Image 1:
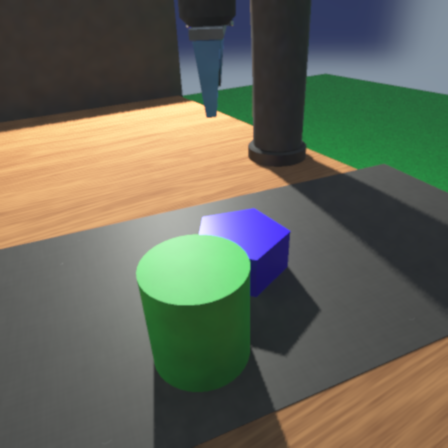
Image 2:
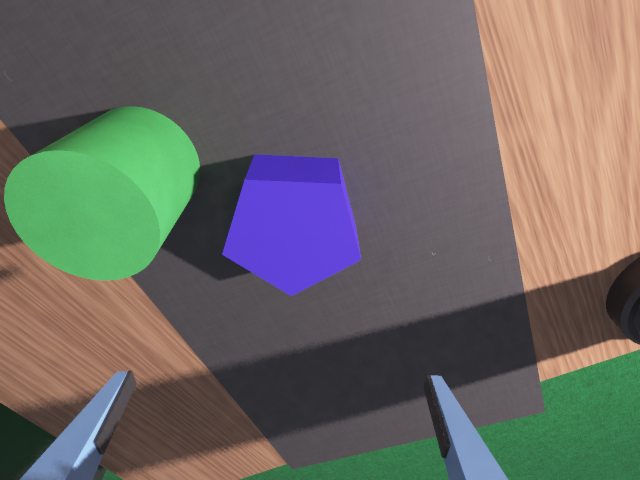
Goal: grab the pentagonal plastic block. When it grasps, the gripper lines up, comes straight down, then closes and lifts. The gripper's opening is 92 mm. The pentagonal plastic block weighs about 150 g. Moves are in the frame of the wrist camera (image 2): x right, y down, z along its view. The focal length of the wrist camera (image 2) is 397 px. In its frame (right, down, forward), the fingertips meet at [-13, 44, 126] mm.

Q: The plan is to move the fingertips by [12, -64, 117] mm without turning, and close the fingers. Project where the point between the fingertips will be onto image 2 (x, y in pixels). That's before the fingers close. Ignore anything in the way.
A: [319, 206]

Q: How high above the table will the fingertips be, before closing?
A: 16 mm

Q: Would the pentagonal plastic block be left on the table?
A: Yes

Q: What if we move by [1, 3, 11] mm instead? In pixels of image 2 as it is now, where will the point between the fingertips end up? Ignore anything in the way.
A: [286, 374]

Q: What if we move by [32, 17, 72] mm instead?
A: [358, 361]

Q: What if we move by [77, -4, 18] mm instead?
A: [496, 351]

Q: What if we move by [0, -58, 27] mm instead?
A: [287, 203]
